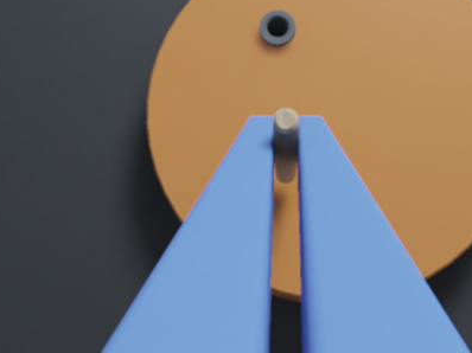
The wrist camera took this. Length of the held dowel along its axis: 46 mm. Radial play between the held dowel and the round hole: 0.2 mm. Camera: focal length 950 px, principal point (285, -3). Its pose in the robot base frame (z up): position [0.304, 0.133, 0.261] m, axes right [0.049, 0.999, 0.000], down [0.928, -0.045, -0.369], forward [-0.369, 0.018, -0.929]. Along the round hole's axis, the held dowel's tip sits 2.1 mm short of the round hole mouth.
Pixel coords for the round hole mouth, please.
(277, 26)
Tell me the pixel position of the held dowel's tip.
(285, 173)
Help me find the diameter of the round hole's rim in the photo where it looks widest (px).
21
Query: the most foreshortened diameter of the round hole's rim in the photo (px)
20
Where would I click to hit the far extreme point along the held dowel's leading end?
(285, 166)
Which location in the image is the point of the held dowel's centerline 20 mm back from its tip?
(285, 153)
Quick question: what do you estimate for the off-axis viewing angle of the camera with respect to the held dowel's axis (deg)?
11
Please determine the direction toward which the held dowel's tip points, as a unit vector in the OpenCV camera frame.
[0.00, 0.37, 0.93]
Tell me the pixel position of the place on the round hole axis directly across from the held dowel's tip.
(277, 23)
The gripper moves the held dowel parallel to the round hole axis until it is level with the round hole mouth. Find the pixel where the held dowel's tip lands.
(285, 175)
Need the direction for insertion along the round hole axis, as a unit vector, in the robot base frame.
[0.00, 0.00, -1.00]
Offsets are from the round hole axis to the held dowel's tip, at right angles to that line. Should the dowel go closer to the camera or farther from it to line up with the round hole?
Farther
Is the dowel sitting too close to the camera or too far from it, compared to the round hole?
Too close
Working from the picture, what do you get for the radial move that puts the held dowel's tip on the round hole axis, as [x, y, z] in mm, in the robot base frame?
[-34.2, -0.2, 0.0]
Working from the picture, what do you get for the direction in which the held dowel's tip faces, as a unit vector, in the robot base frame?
[0.00, 0.00, -1.00]
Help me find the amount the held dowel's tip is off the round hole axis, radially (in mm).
34.2
